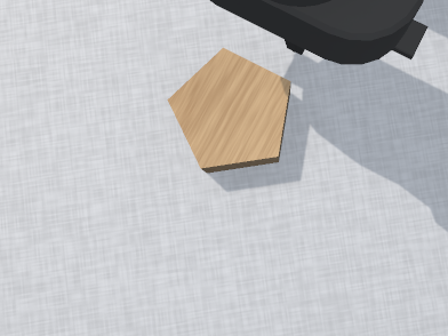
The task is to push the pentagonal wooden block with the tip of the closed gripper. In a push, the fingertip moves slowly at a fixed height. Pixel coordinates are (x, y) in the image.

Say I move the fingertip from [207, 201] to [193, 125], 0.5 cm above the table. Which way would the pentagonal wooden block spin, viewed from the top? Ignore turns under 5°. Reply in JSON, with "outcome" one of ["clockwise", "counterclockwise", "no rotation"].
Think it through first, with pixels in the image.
In the image, it goes mostly up.
The center of mass is at [234, 114].
The push's line passes left of the center of mass.
Pushing up, left of the center of mass, turns it clockwise.
Answer: {"outcome": "clockwise"}
